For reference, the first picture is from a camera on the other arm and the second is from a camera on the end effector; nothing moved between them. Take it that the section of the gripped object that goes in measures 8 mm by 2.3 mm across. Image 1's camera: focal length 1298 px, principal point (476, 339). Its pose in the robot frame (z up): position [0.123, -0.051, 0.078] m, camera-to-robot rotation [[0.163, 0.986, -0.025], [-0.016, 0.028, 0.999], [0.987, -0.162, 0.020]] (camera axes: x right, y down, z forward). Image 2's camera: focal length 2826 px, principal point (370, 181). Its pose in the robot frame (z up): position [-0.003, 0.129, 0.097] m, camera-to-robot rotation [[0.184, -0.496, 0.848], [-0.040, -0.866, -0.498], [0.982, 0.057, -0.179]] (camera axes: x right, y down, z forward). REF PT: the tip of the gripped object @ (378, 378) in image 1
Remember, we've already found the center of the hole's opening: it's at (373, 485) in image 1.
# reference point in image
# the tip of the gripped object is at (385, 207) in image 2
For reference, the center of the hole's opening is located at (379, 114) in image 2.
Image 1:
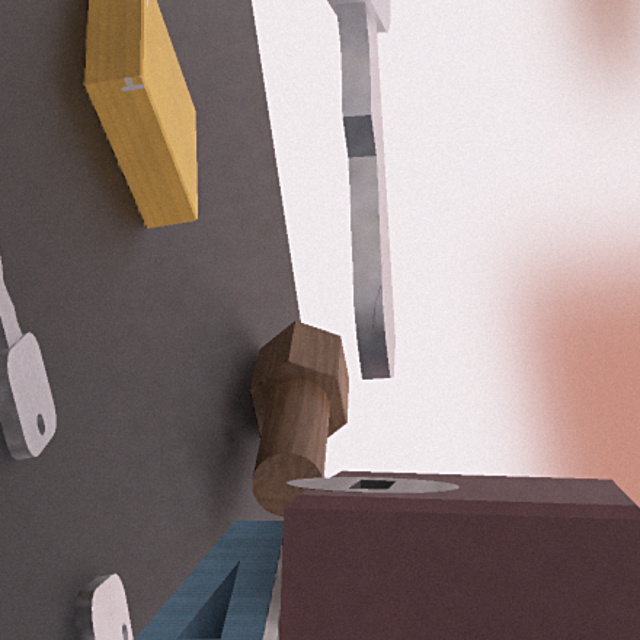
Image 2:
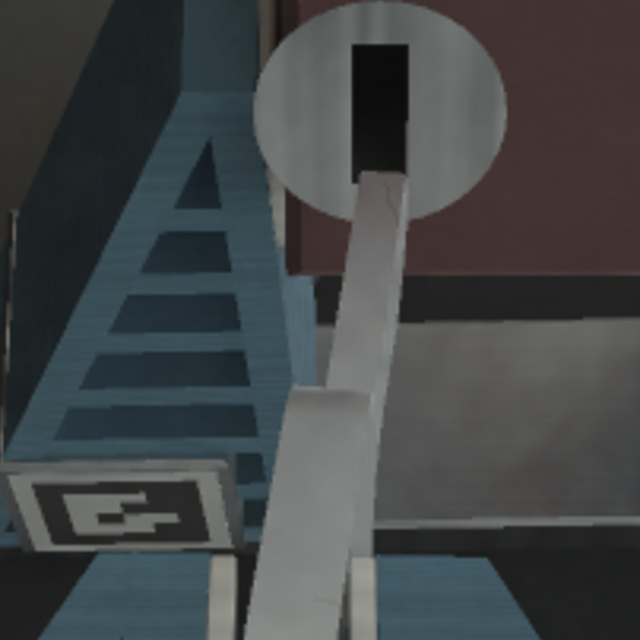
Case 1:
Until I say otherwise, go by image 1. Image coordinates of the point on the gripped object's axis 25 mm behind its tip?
(359, 69)
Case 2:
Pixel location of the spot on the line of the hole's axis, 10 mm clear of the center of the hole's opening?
(377, 361)
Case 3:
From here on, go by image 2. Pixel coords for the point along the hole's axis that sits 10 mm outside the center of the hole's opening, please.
(382, 206)
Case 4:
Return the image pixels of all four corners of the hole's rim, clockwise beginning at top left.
(351, 43), (408, 43), (407, 183), (352, 183)
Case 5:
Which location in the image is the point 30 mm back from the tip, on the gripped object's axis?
(333, 569)
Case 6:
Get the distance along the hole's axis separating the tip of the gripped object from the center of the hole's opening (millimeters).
8.6 mm
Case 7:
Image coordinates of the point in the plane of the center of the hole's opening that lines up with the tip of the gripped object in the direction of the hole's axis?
(383, 128)
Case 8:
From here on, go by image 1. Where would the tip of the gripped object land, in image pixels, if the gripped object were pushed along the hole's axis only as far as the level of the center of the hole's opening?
(374, 486)
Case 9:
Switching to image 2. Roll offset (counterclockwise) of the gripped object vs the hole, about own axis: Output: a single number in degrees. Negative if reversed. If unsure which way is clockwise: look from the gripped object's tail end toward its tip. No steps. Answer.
-1
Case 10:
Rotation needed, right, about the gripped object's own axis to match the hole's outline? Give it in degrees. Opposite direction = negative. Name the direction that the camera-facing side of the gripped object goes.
-1
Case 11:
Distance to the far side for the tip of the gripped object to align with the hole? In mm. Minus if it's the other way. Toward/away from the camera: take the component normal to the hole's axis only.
-0.9
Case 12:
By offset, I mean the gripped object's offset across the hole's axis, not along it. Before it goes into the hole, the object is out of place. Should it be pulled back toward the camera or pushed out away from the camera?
Pulled back
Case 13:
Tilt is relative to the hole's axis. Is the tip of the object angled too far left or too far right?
Too far right
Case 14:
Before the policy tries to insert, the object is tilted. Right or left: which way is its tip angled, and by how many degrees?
Right, 5 degrees
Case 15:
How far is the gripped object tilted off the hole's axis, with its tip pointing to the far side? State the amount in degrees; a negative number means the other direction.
-1
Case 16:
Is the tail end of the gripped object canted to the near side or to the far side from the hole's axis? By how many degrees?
far side, 1°
